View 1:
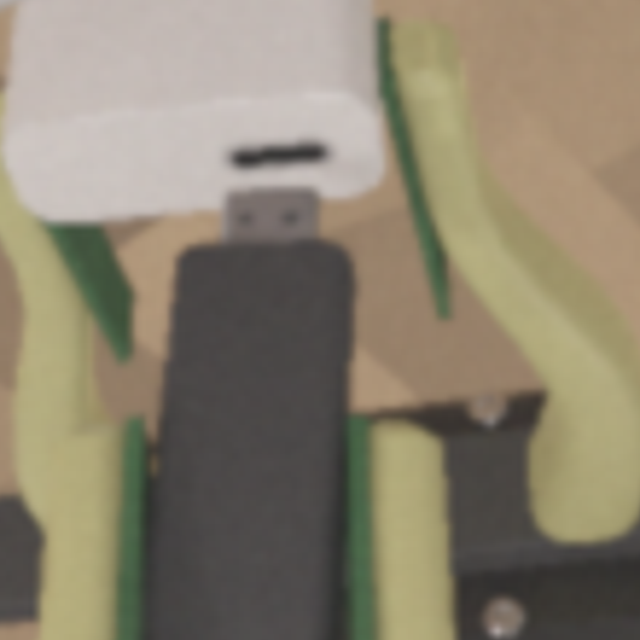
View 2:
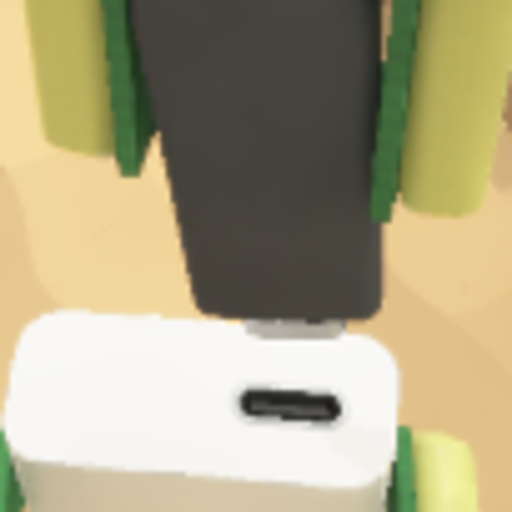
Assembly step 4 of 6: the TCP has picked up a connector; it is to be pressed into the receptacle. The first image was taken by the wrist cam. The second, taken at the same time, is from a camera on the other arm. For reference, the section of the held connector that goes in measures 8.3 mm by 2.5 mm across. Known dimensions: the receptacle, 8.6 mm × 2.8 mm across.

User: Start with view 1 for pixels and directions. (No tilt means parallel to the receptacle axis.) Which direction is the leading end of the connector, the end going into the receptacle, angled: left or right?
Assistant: right

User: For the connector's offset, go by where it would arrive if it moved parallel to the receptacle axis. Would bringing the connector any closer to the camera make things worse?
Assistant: Yes

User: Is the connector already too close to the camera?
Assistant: Yes

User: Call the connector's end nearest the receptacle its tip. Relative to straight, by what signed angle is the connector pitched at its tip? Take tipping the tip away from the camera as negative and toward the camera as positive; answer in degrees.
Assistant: +2°

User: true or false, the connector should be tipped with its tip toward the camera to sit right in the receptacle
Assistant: false

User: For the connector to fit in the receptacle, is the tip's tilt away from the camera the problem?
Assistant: No

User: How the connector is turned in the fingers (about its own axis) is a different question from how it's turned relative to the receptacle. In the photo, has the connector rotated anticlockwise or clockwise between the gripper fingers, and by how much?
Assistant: It has rotated 8° anticlockwise between the fingers.

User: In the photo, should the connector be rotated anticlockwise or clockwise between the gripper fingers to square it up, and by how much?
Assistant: It should be rotated 8° clockwise between the fingers.

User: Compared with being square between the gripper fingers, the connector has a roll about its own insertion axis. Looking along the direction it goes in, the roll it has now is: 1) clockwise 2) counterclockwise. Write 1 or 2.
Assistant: 2
